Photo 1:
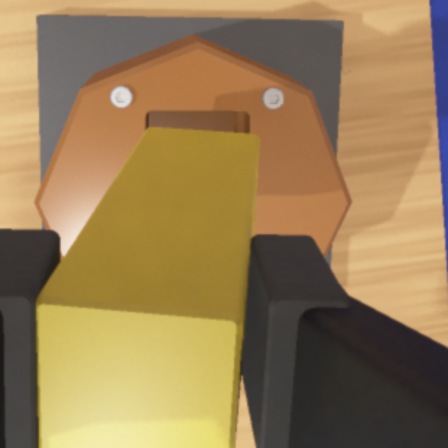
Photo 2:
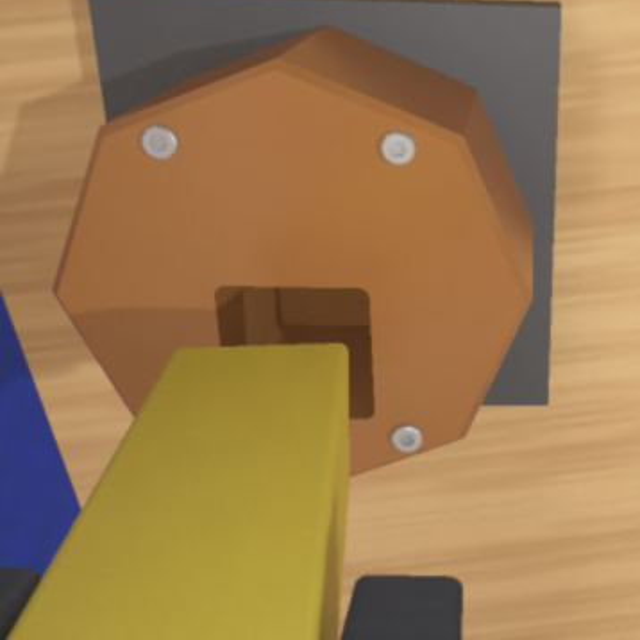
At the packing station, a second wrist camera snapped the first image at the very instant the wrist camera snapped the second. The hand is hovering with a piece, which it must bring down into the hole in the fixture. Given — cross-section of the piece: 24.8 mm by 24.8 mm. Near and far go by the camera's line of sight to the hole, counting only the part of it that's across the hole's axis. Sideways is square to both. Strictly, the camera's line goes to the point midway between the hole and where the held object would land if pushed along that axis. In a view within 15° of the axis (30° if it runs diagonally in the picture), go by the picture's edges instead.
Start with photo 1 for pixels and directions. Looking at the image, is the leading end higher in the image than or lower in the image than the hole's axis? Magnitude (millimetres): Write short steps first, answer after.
Leading end at [200, 183], hole at [197, 161]
Gap along the axis ≈ 20.2 mm
Pushed straight in, it lands at [196, 162]
Its miss has a component of 0.5 px down in the image
Scale that way ≈ 3.92 px/mm
Offset = 0.5 / 3.92 = 0.1 mm
=> lower, 0.1 mm
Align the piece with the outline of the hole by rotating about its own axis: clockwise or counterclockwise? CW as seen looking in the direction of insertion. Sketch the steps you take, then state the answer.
Across its leading end, its midline runs from [148, 179] to [253, 187]
Matched to the hole, that would run from [148, 180] to [253, 185]
So it's rolled about 2° clockwise
=> counterclockwise
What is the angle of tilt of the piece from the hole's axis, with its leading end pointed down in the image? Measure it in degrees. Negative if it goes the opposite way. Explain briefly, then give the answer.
Leading end at [200, 183]
50 mm back along its center line: [165, 298]
If it were straight, that would be at [217, 268]
The difference has a component of 30.5 px down in the image
At about 6.2 px/mm, that's 30.5 / 6.2 = 4.9 mm
Its tail end leans asin(4.9 / 50) = 6° that way, so its leading end points up in the image
=> -6
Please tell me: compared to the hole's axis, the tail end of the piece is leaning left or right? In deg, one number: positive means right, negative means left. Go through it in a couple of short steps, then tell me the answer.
Leading end at [200, 183]
50 mm back along its center line: [165, 298]
If it were straight, that would be at [217, 268]
The difference has a component of 52.0 px left
At about 6.58 px/mm, that's 52.0 / 6.58 = 7.9 mm
Its tail end leans asin(7.9 / 50) = 9° that way, so its leading end points right
=> -9
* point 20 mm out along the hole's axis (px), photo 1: [201, 182]
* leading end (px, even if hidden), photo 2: [264, 420]
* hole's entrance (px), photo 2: [296, 354]
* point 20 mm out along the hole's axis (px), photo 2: [263, 420]
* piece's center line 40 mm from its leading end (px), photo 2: [216, 595]
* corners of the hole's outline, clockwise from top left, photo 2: [213, 285], [369, 288], [375, 419], [228, 418]
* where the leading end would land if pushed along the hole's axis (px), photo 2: [297, 354]
